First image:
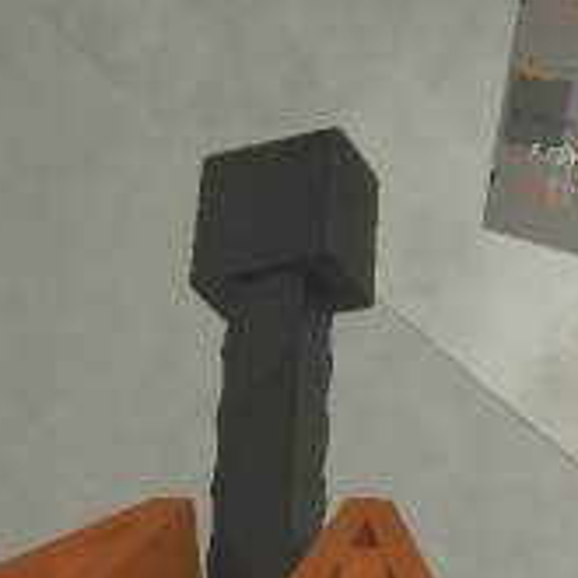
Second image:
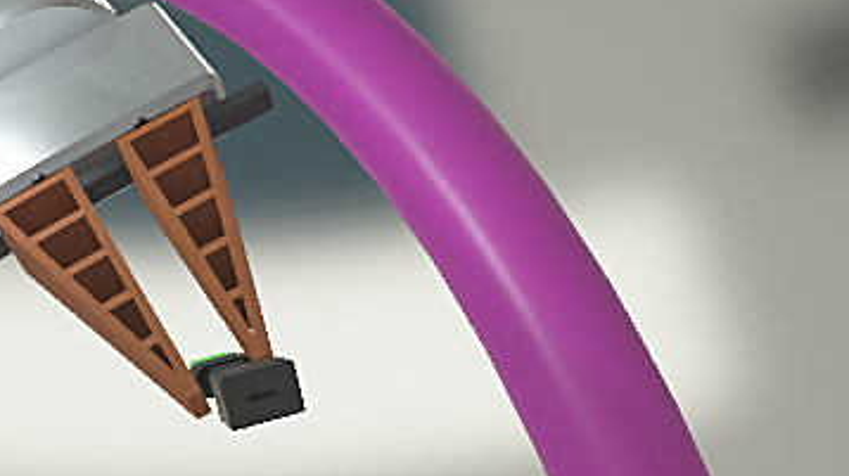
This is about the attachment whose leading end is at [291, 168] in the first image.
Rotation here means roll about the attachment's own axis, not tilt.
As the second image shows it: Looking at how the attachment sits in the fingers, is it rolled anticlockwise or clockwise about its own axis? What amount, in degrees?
clockwise, 15°

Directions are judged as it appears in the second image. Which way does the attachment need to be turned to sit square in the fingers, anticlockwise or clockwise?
anticlockwise

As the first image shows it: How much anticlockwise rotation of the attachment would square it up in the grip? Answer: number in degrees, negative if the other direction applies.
-15
